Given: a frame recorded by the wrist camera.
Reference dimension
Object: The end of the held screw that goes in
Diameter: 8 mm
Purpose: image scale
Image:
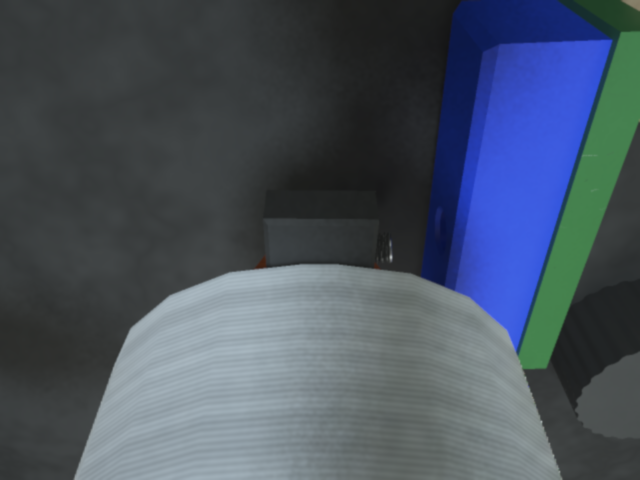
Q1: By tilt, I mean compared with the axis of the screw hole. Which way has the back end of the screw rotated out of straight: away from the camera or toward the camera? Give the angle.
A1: Away from the camera, 3°

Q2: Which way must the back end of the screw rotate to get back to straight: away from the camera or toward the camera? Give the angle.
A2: Toward the camera, 3°

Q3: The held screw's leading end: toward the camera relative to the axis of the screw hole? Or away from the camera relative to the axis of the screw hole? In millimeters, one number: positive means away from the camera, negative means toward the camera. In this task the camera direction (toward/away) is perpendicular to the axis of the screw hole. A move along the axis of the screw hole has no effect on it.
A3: 9.1

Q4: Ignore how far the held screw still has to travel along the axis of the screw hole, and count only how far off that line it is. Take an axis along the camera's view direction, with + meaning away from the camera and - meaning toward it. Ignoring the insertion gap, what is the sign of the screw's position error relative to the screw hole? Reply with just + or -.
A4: +

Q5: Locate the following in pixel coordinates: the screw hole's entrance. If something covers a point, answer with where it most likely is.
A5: (440, 231)

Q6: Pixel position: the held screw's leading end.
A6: (390, 247)

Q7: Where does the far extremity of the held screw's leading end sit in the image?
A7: (389, 247)

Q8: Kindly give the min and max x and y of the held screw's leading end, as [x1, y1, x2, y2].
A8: [389, 232, 392, 262]

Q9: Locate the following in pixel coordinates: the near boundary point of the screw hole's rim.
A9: (445, 230)

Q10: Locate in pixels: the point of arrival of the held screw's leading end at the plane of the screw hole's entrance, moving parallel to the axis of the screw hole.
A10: (432, 245)

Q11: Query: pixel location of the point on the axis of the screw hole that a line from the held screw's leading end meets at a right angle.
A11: (395, 232)
